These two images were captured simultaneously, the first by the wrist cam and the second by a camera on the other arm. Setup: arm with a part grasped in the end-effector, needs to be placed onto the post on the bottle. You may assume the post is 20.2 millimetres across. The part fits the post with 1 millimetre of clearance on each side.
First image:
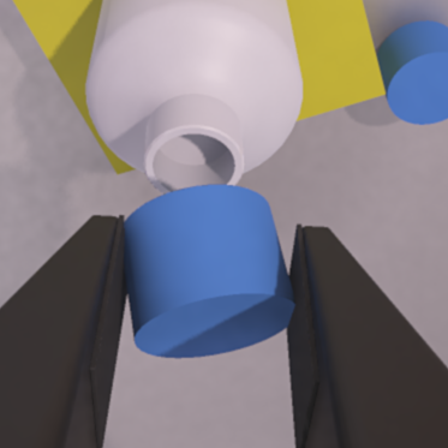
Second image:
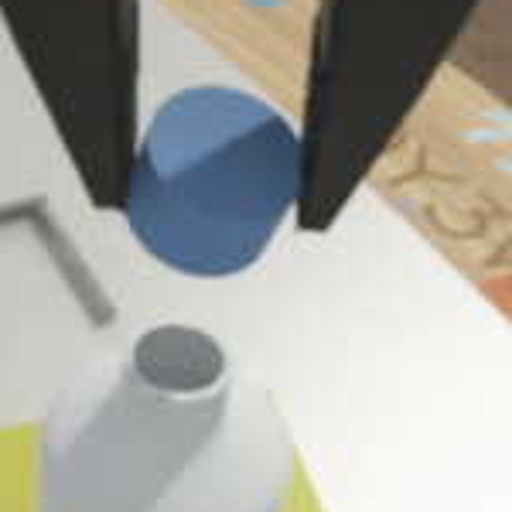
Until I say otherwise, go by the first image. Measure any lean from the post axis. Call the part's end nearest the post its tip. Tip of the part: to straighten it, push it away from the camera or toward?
Away
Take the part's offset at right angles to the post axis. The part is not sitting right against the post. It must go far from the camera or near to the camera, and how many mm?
Far from the camera, by 9 mm.
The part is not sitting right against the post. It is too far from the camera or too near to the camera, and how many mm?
Too near to the camera, by 9 mm.
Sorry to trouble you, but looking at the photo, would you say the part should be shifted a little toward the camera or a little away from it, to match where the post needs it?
away
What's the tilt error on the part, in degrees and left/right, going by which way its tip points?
10° left
